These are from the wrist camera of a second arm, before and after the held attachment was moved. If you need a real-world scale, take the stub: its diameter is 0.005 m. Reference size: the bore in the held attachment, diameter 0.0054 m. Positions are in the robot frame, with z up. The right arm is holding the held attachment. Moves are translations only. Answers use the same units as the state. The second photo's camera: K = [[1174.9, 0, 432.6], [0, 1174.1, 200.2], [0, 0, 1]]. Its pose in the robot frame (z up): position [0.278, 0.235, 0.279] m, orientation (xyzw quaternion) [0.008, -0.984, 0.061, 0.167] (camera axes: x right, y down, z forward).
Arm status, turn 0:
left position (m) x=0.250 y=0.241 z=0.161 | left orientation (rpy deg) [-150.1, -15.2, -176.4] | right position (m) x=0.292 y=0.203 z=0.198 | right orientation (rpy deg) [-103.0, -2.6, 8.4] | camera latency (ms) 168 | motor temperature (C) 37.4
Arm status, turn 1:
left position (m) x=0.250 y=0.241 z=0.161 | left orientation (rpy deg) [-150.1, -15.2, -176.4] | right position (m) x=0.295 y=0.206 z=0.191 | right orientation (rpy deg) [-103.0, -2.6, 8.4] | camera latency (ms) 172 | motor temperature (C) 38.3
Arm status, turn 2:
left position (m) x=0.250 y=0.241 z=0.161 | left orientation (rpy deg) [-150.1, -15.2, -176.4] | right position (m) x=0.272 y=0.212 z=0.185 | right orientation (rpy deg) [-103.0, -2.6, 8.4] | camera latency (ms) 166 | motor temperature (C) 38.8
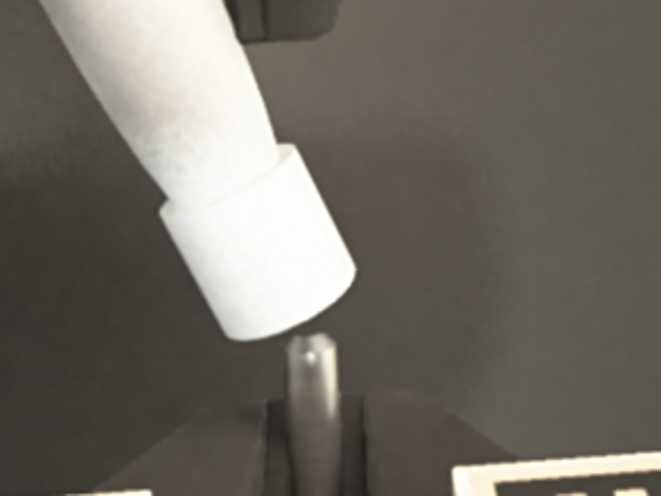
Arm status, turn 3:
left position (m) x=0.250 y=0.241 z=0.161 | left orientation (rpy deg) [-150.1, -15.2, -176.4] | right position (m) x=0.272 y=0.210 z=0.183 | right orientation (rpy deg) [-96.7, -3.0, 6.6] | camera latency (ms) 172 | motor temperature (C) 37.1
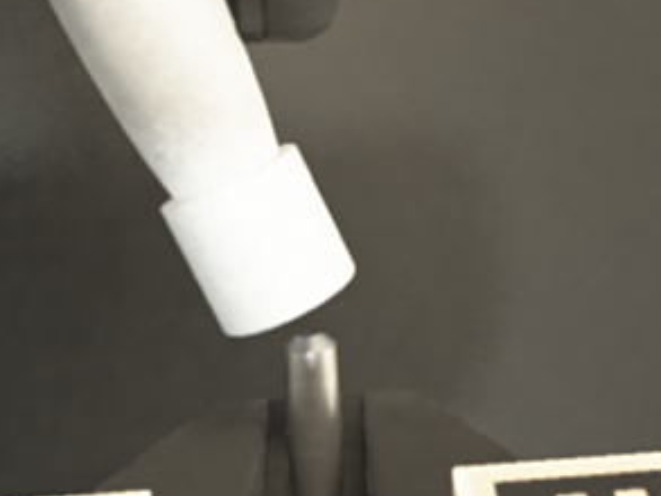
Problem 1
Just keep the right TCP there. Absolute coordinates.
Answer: x=0.272 y=0.210 z=0.183

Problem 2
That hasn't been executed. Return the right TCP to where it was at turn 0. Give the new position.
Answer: x=0.292 y=0.203 z=0.198
